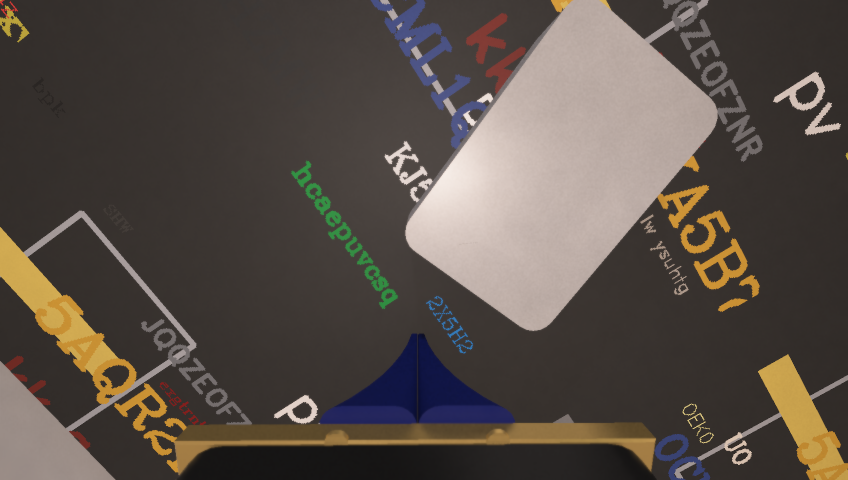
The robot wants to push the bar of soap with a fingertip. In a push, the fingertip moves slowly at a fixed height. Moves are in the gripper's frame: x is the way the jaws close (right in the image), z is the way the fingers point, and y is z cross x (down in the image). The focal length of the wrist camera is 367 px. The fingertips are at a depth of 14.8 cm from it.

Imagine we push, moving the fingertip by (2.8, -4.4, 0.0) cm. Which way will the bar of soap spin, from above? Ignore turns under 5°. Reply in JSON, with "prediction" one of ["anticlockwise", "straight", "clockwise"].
{"prediction": "straight"}

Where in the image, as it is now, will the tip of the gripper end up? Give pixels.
(492, 234)

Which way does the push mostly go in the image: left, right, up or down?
up

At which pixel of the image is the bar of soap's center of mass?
(543, 176)

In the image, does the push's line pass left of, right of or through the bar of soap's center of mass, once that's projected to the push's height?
Through it
